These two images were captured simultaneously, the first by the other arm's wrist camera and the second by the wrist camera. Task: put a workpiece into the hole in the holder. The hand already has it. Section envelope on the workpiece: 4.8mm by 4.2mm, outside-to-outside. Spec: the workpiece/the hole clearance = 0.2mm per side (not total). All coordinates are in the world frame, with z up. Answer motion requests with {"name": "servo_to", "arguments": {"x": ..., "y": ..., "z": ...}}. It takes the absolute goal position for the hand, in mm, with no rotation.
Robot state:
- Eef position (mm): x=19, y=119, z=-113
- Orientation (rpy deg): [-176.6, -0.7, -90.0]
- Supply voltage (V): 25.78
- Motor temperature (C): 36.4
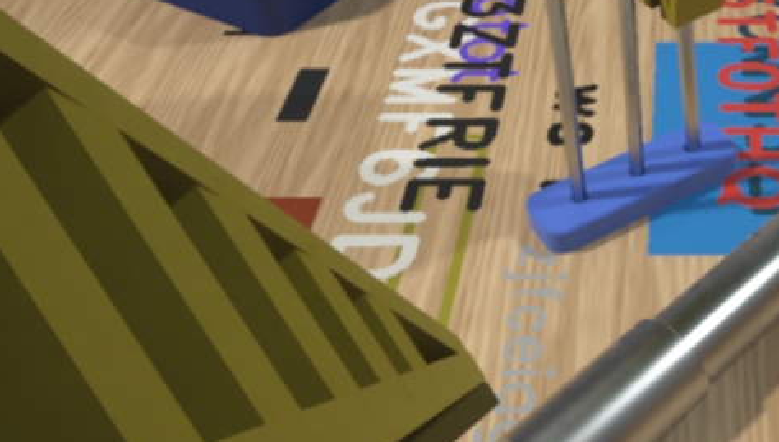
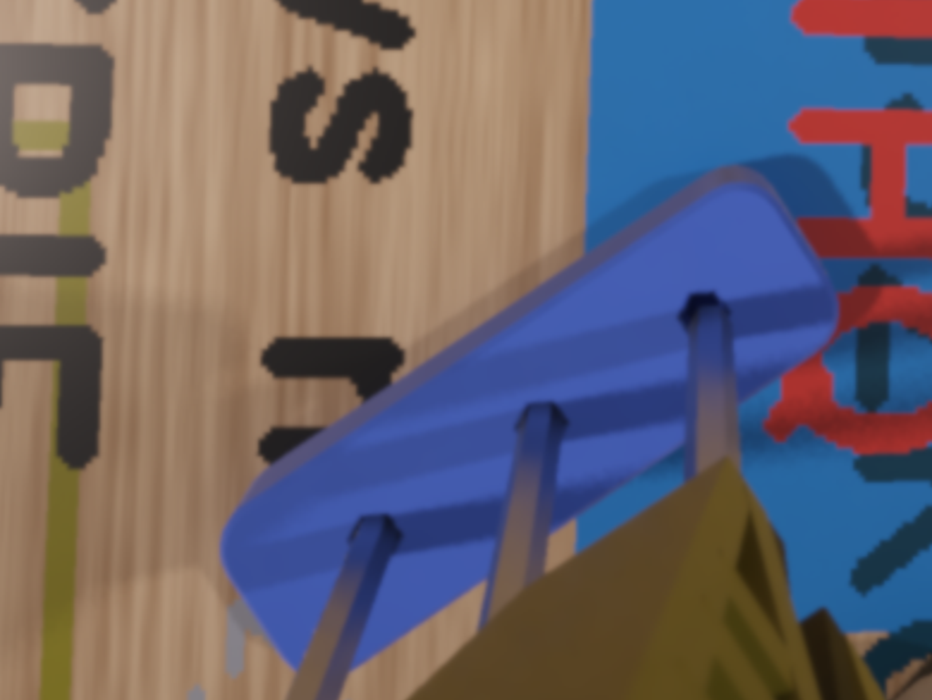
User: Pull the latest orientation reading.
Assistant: [-176.6, -0.7, -90.0]
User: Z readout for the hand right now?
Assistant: -113
